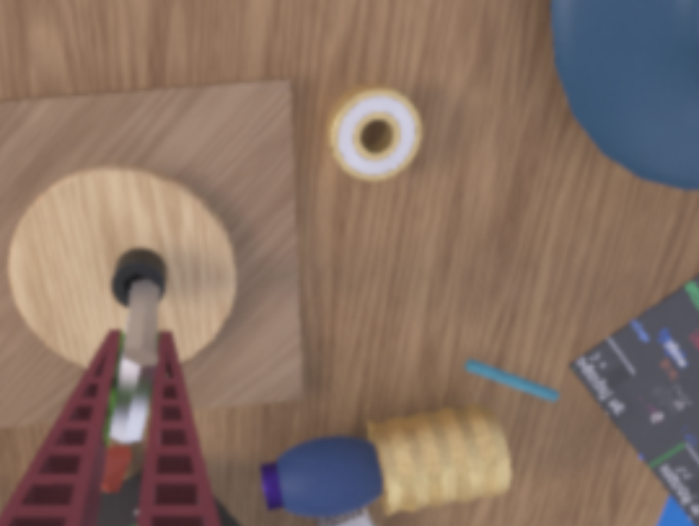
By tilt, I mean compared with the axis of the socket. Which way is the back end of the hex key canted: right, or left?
It's canted right.
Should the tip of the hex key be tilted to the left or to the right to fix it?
The tip should be tilted to the right.
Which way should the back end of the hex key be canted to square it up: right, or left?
It should be canted left.
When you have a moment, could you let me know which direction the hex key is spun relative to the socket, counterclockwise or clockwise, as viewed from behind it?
Clockwise
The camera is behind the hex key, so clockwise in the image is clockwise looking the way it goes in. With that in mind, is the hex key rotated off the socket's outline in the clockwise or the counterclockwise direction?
It's rotated off in the clockwise direction.
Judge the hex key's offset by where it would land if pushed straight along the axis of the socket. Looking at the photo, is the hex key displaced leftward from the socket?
No
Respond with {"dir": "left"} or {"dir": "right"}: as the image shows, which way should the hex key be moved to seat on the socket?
{"dir": "left"}
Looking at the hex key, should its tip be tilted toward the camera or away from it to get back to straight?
toward
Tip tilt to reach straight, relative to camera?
2° toward the camera.
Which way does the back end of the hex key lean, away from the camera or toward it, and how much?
Toward the camera, 2 degrees.
